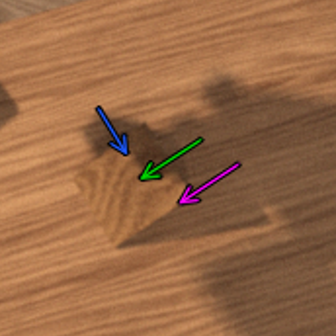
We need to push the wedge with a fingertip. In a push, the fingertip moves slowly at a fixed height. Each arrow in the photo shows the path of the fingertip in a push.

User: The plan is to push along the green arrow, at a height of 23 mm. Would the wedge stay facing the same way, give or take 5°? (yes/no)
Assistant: yes
